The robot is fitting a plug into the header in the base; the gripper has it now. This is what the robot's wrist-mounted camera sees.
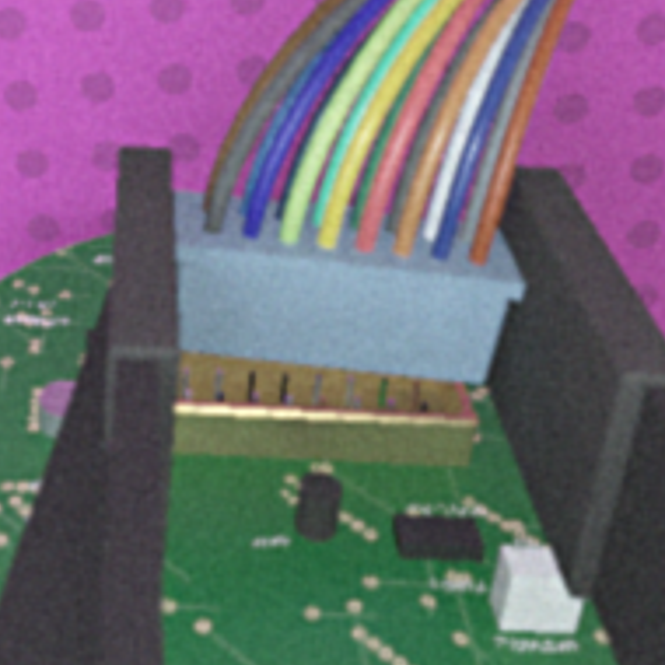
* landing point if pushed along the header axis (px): (308, 414)
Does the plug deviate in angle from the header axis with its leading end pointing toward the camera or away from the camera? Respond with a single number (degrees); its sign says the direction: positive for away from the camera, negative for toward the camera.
0.2
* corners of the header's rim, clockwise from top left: (155, 341), (444, 355), (466, 415), (157, 399)
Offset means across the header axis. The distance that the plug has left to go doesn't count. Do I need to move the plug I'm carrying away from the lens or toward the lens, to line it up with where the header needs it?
I need to move it away from the lens.
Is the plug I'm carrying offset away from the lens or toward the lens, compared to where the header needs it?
It's offset toward the lens.
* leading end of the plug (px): (318, 338)
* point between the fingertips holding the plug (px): (326, 252)
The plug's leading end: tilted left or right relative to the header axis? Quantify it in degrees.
left, 4.2°
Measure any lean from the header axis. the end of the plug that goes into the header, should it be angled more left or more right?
right
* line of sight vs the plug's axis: 54.8°
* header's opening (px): (305, 376)
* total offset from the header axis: 7 mm
